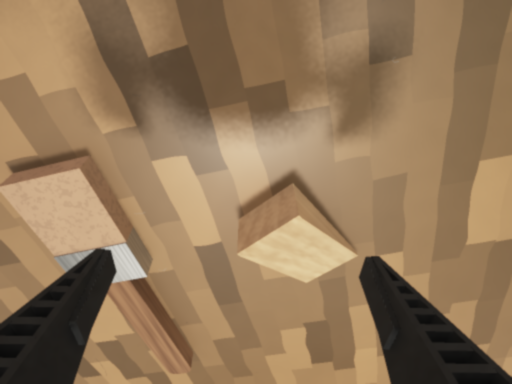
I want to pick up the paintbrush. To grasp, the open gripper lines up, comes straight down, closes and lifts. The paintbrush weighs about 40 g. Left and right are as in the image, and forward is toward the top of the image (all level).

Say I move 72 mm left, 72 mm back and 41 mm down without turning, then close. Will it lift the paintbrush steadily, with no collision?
No

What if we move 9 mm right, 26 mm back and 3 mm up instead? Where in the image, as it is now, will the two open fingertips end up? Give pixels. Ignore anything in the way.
(153, 316) and (374, 320)

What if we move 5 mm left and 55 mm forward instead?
(29, 85) and (382, 102)
